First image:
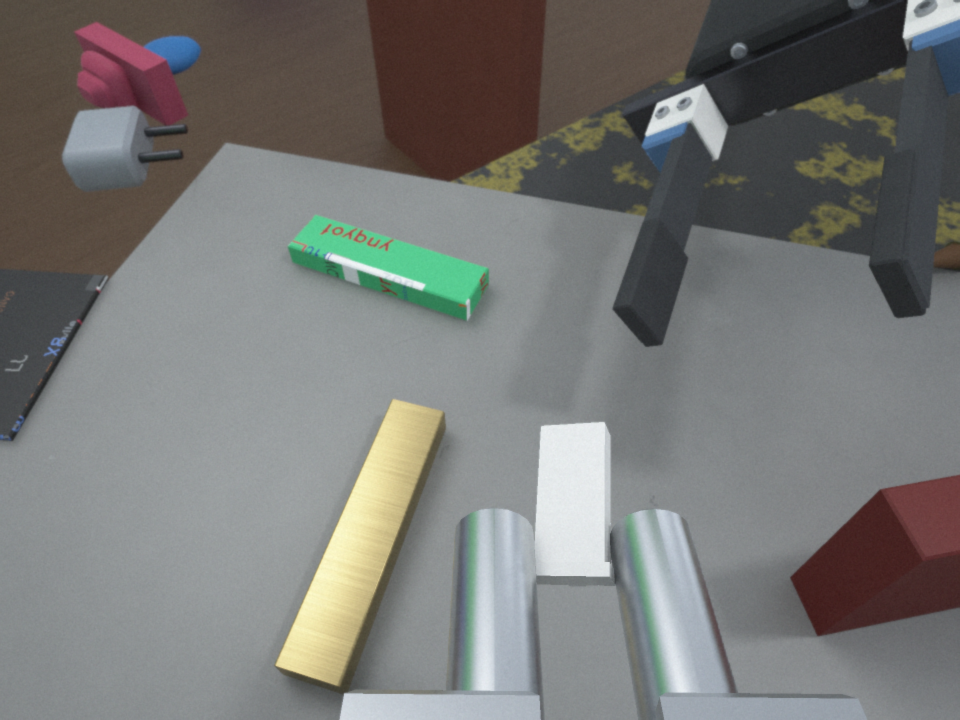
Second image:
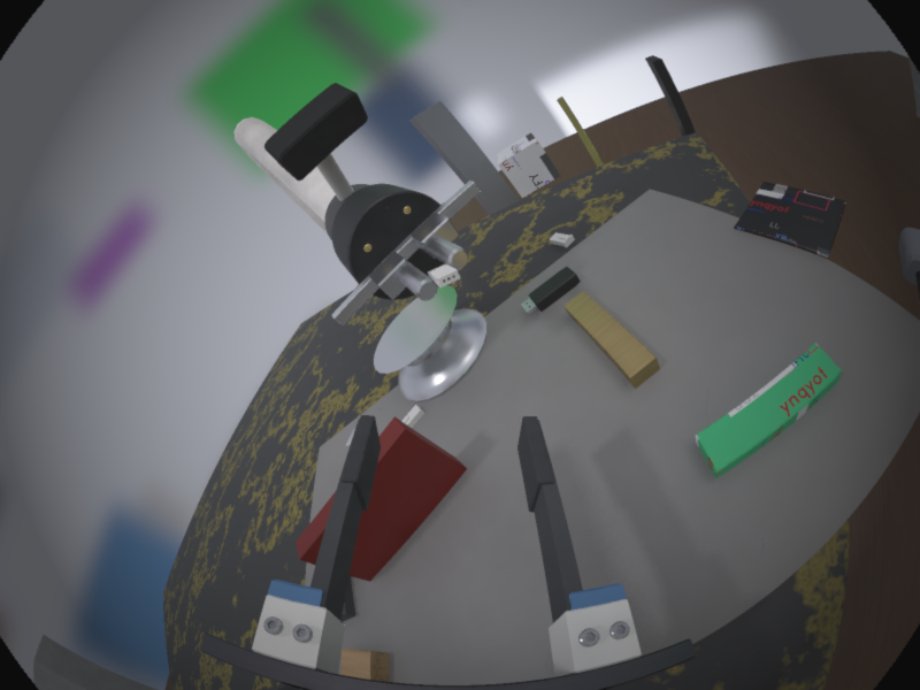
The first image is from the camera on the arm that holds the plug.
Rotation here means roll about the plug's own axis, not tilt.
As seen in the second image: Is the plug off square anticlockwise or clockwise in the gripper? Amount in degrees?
19 degrees clockwise

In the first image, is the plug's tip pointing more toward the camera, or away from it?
Away

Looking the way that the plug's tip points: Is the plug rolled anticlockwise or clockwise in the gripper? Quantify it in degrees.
19 degrees anticlockwise

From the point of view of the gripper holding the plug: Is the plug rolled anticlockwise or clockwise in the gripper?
Anticlockwise

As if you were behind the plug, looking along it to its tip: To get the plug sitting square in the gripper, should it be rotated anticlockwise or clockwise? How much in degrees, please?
19 degrees clockwise
